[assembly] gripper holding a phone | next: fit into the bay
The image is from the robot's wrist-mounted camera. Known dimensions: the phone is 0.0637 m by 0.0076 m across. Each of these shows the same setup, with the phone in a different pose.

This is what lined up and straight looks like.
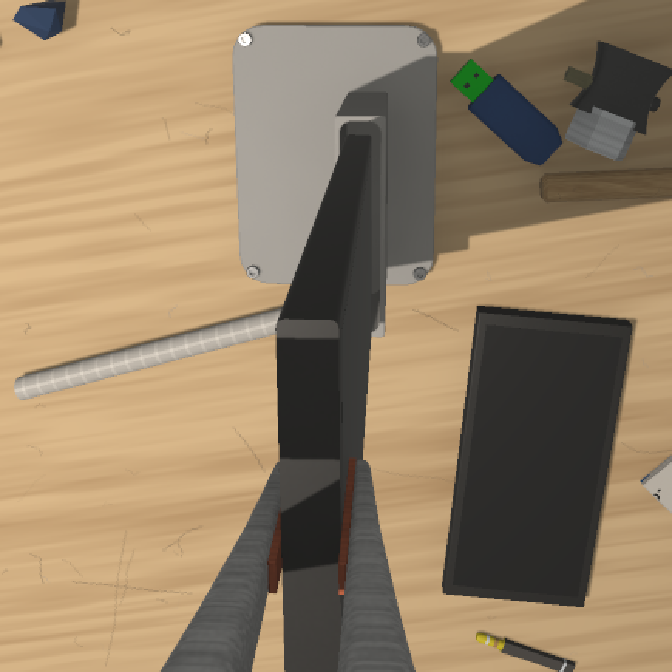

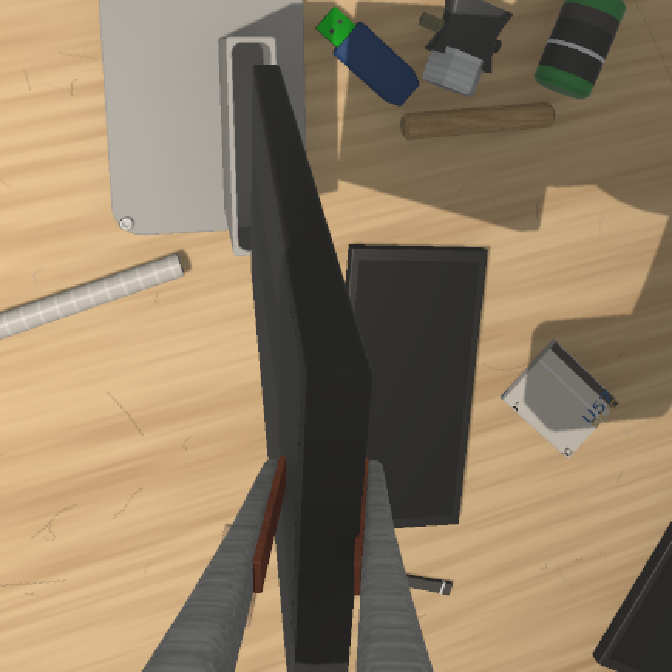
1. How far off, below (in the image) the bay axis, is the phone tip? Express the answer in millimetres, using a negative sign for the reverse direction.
3.0
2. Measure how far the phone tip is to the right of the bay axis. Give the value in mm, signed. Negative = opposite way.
0.4
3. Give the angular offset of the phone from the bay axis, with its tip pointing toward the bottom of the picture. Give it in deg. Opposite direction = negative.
-13
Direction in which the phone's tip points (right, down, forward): [-0.19, -0.39, 0.90]

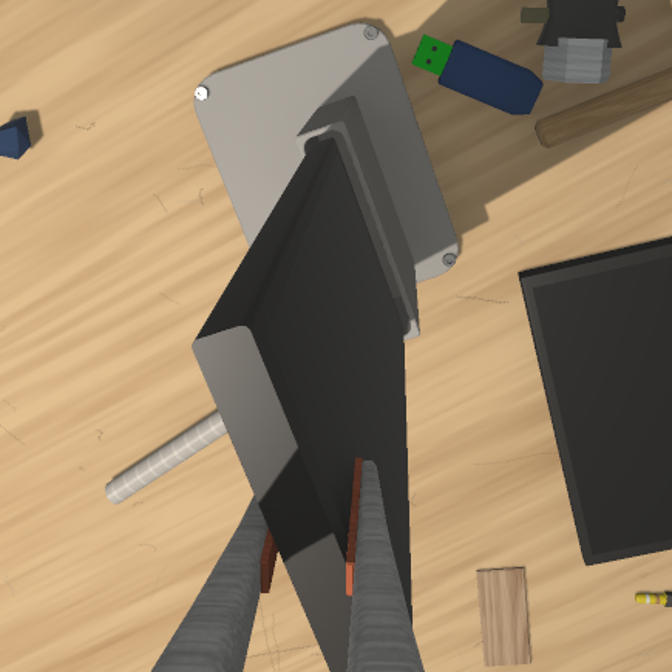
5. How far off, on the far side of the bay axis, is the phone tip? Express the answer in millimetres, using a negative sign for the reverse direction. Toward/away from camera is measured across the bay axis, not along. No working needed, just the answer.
-1.0
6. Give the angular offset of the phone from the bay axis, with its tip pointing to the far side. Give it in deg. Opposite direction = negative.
0
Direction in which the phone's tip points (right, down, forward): [0.03, -0.22, 0.98]

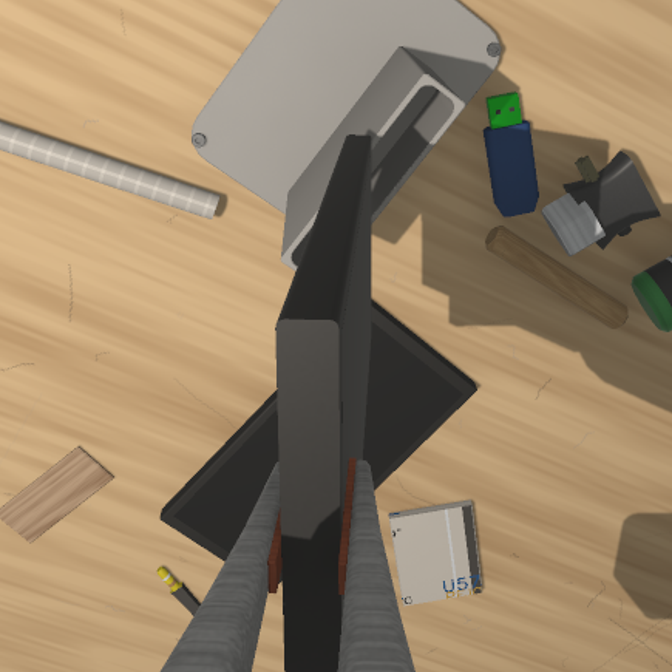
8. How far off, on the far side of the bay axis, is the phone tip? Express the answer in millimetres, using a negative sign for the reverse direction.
15.2
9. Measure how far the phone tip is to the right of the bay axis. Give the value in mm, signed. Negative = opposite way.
-6.8
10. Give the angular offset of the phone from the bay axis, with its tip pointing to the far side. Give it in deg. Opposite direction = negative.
5
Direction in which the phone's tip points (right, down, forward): [0.03, -0.22, 0.98]

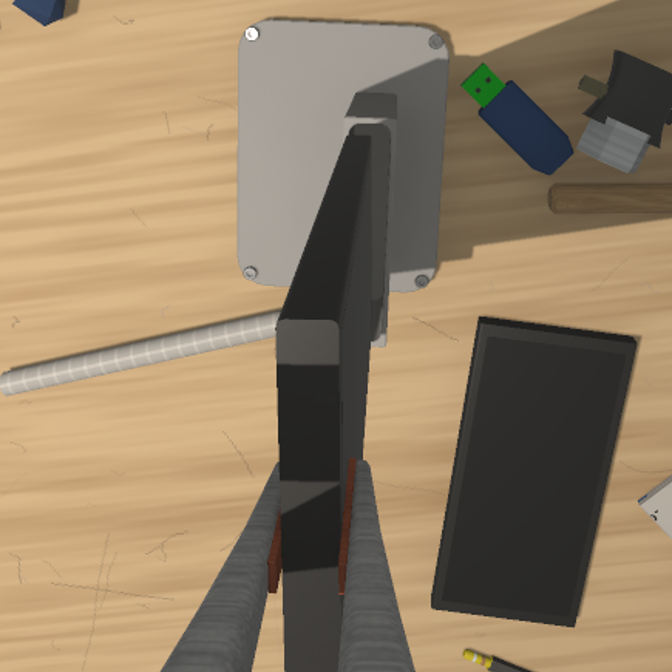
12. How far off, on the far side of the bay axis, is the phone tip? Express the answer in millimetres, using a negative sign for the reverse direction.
0.9
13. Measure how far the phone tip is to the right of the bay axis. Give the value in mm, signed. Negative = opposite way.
-1.9
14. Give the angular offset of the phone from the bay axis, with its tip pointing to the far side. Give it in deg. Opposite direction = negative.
0
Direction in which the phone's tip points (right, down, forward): [0.03, -0.22, 0.98]
